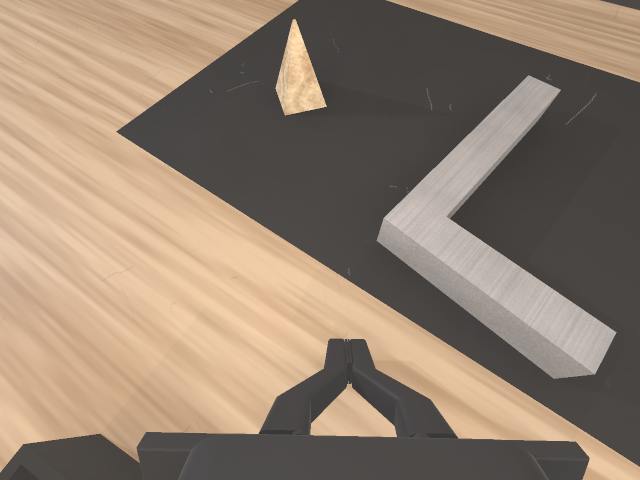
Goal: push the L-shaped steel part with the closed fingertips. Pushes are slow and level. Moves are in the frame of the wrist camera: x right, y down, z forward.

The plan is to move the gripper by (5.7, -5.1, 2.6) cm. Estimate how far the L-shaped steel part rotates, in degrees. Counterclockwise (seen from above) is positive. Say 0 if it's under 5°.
0
